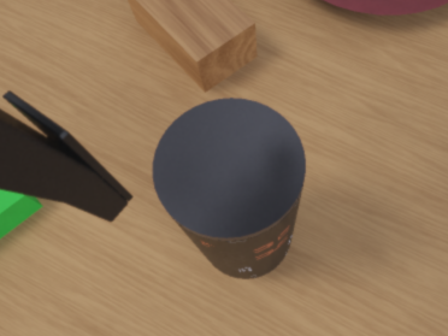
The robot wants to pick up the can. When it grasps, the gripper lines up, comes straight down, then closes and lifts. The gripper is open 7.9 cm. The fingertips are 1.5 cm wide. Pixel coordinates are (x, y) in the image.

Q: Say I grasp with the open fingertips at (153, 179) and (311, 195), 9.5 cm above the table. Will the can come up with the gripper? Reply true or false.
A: true
